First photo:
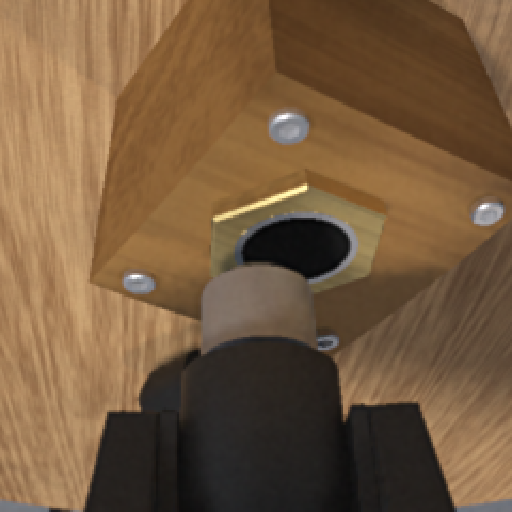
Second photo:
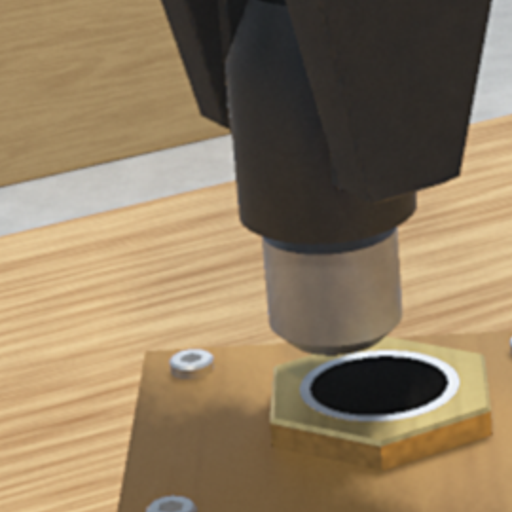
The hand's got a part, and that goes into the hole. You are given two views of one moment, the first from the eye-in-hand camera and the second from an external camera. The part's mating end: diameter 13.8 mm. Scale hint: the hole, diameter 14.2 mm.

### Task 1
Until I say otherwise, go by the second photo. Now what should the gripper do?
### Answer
Shift the part 3.9 mm to the right and 3.8 mm nearer to the camera. Then push it straight in.
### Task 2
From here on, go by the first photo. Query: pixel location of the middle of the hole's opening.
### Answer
(296, 251)
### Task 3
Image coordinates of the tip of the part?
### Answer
(256, 283)
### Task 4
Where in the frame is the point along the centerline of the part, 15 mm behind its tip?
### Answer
(260, 386)
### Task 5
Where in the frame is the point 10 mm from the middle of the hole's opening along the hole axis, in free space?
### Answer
(302, 314)
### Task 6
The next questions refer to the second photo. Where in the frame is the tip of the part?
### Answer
(336, 336)
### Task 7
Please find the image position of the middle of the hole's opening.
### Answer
(379, 385)
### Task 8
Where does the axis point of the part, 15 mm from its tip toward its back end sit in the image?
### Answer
(327, 200)
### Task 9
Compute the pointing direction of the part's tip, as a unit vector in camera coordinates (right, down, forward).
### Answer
[0.08, 0.93, 0.36]
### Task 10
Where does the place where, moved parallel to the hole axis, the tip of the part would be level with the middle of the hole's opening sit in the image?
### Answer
(339, 371)
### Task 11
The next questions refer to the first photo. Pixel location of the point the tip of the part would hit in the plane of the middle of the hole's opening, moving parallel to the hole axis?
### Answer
(255, 258)
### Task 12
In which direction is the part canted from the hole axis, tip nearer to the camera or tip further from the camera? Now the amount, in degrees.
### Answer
0.0°
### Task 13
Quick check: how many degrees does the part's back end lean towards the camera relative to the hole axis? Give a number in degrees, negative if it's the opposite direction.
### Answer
0.0
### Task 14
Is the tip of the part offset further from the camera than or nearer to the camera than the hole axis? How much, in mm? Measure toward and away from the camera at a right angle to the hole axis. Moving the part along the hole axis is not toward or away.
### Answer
1.0 mm further
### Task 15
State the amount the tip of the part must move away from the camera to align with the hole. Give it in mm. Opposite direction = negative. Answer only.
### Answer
-1.0
